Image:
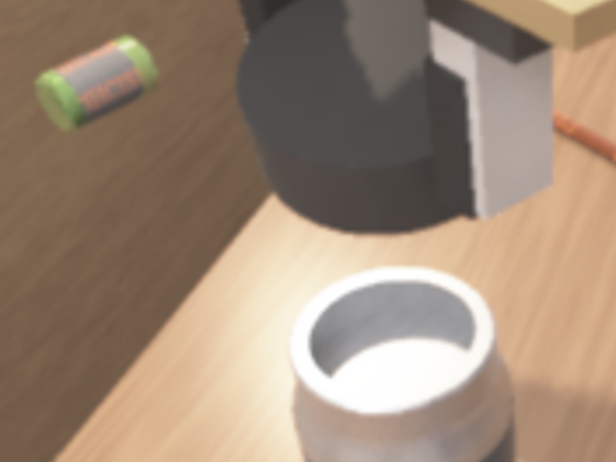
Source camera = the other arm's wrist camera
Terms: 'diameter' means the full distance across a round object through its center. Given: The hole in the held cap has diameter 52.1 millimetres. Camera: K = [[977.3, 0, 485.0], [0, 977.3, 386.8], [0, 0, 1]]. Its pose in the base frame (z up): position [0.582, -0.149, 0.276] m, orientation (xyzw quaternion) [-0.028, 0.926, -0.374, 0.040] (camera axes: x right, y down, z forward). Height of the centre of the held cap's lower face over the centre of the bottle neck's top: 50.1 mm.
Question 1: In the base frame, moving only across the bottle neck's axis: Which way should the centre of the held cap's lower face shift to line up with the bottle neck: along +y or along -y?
+y
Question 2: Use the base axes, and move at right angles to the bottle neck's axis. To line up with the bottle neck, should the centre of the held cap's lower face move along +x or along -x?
+x
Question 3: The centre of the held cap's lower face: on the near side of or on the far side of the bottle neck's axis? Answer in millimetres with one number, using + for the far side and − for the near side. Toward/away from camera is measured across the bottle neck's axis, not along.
4
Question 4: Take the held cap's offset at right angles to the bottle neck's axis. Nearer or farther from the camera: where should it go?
nearer
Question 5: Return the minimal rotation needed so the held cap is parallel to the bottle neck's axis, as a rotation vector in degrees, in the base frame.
[11, 1, 0]
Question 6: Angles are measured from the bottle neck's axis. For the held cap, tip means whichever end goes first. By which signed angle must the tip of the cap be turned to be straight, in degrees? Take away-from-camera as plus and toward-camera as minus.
-11.2°
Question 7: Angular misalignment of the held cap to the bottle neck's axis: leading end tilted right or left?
right
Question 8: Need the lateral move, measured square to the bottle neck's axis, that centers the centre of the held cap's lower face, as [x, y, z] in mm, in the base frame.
[5.4, 5.1, 0.0]
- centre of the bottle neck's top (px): (391, 332)
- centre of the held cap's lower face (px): (391, 137)
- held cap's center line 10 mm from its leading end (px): (384, 99)
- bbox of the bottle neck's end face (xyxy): [292, 268, 491, 405]
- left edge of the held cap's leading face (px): (260, 158)
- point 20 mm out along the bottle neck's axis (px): (381, 267)
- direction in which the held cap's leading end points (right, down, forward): [0.06, 0.54, 0.84]
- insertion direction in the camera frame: [0.05, 0.69, 0.72]
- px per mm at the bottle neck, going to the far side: 2.8
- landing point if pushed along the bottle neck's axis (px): (416, 318)
